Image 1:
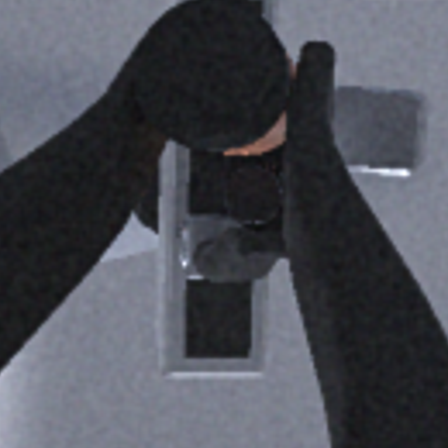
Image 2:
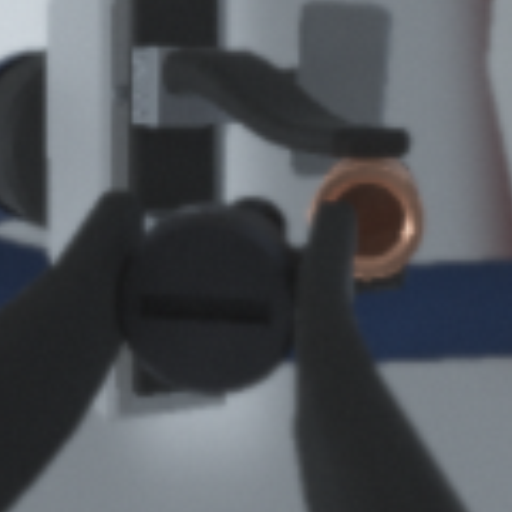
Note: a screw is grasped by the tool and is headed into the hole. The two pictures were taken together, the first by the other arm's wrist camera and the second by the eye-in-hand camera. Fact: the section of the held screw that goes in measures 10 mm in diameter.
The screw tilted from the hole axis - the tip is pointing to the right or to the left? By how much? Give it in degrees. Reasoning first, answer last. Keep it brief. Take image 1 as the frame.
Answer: Tip at [252, 195]
30 mm back along its center line: [266, 187]
If it were straight, that would be at [272, 189]
The difference has a component of 6.3 px to the left
At about 4.95 px/mm, that's 6.3 / 4.95 = 1.3 mm
Its rear end leans asin(1.3 / 30) = 2° that way, so its tip points to the right
Final answer: 2° right

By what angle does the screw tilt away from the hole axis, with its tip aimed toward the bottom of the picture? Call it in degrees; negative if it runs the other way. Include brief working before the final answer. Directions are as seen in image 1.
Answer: Tip at [252, 195]
30 mm back along its center line: [266, 187]
If it were straight, that would be at [272, 189]
The difference has a component of 2.2 px toward the top of the picture
At about 4.96 px/mm, that's 2.2 / 4.96 = 0.4 mm
Its rear end leans asin(0.4 / 30) = 1° that way, so its tip points toward the bottom of the picture
Final answer: 1

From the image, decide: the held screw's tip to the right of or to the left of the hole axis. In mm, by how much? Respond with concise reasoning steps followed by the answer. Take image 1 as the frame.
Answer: Tip at [252, 195], hole at [247, 96]
Gap along the axis ≈ 11.4 mm
Pushed straight in, it lands at [242, 198]
Its miss has a component of 5.5 px to the left
Scale that way ≈ 6.65 px/mm
Offset = 5.5 / 6.65 = 0.8 mm
Final answer: 0.8 mm left

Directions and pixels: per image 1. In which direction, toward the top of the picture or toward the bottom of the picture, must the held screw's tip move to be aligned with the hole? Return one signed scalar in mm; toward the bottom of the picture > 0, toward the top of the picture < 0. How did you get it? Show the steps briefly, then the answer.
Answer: Tip at [252, 195], hole at [247, 96]
Gap along the axis ≈ 11.4 mm
Pushed straight in, it lands at [242, 198]
Its miss has a component of 101.9 px toward the bottom of the picture
Scale that way ≈ 6.71 px/mm
Offset = 101.9 / 6.71 = 15.2 mm
Final answer: -15.2
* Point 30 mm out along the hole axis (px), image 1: [270, 110]
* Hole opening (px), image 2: [367, 222]
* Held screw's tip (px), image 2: [254, 230]
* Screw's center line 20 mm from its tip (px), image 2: [233, 264]
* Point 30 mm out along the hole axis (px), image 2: [362, 259]
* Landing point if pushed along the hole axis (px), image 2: [264, 218]
